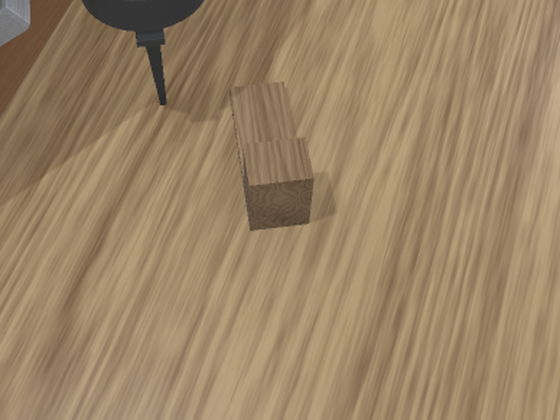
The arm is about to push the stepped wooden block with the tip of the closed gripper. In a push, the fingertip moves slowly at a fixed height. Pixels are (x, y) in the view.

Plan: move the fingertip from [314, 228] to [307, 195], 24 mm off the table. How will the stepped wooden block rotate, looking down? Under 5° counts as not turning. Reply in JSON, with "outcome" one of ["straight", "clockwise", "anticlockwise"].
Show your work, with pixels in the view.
In the view, it goes mostly up.
The center of mass is at [272, 168].
The push's line passes right of the center of mass.
Pushing up, right of the center of mass, turns it counterclockwise.
Answer: {"outcome": "anticlockwise"}
